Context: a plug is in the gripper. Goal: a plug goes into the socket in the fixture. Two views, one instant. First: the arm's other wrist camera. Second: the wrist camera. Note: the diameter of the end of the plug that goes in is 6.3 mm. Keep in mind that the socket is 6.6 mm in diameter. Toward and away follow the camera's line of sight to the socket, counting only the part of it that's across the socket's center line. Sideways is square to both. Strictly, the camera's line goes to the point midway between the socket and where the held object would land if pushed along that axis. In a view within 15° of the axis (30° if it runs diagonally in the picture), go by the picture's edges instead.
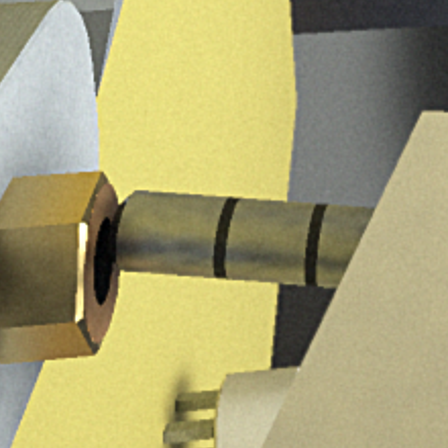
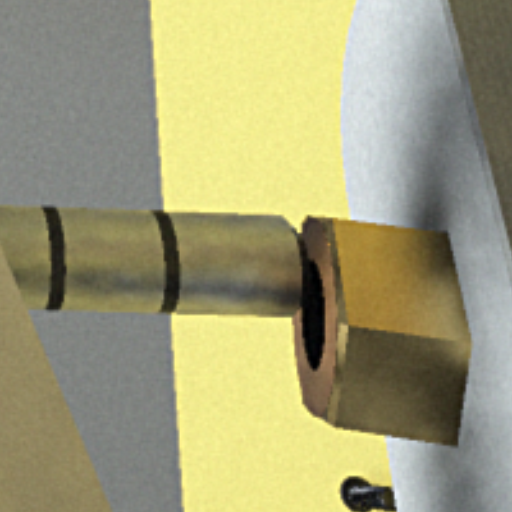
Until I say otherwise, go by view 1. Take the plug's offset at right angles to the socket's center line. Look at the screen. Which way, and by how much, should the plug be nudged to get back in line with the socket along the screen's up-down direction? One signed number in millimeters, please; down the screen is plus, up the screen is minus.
+2.3 mm
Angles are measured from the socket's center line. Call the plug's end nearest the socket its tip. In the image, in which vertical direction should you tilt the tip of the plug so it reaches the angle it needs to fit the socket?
Down
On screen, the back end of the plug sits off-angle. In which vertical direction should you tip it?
Up
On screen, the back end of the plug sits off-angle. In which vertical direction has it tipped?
Down
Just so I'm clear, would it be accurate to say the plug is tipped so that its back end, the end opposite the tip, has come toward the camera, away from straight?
Yes
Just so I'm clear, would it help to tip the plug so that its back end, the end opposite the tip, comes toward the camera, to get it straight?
No
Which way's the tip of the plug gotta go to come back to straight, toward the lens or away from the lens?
Toward
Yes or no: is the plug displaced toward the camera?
No
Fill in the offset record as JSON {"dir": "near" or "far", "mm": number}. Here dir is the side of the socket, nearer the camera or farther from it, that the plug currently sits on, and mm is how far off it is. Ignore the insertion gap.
{"dir": "far", "mm": 2.5}
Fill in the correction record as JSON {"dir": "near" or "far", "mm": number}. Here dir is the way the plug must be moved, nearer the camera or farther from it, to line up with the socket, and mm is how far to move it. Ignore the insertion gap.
{"dir": "near", "mm": 2.5}
